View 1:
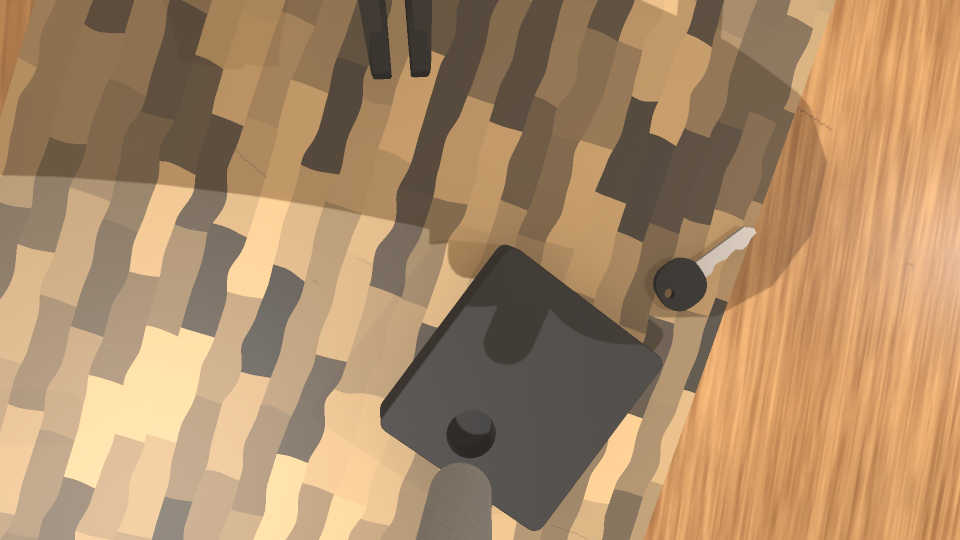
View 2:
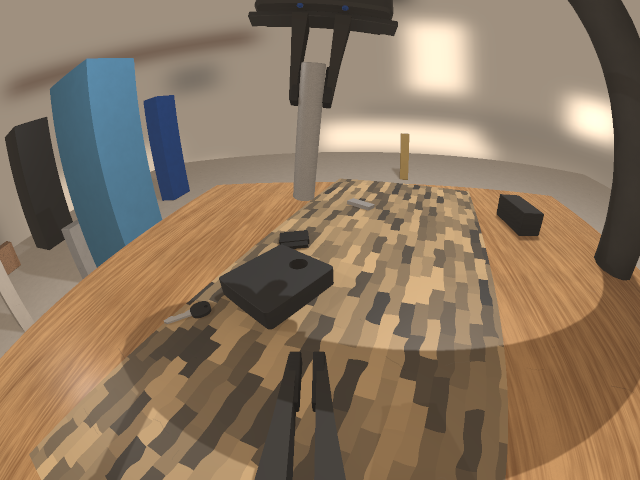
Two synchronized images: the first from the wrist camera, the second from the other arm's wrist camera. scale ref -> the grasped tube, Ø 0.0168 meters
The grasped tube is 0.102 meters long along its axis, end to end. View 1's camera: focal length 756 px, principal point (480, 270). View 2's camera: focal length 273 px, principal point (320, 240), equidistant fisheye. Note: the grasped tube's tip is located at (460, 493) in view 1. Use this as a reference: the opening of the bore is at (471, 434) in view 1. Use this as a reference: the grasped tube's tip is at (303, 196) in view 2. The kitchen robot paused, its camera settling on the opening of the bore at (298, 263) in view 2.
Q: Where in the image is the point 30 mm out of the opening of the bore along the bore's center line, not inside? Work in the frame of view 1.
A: (483, 463)
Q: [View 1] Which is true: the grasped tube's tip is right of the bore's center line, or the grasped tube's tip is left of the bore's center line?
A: left
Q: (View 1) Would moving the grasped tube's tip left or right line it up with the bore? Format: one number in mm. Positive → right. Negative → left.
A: 9.1
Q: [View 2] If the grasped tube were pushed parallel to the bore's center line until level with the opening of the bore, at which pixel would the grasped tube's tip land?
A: (310, 267)
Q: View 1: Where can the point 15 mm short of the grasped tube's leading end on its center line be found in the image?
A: (457, 512)
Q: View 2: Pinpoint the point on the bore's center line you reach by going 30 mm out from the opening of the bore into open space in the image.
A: (295, 234)
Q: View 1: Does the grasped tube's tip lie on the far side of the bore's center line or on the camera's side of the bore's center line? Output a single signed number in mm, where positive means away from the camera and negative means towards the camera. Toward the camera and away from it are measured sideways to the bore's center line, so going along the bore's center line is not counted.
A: -8.9
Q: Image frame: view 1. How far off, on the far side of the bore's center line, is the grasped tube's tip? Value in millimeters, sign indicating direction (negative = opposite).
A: -8.9
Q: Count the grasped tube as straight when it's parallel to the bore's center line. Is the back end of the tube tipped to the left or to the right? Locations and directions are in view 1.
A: left
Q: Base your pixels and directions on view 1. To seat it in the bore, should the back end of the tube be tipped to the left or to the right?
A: right
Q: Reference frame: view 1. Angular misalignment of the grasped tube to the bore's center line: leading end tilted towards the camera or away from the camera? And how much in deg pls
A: 7.5° away
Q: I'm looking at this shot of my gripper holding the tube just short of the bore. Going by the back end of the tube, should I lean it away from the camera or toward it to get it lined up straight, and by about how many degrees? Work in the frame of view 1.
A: Away from the camera, 7.5°
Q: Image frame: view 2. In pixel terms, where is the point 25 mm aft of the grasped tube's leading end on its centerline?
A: (305, 166)
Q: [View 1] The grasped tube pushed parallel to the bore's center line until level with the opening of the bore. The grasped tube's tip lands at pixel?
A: (439, 420)
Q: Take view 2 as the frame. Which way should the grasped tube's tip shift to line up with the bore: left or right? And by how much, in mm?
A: 10.2 mm left
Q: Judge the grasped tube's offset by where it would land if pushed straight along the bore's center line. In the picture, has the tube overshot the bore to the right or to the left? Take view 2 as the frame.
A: It has overshot to the right.
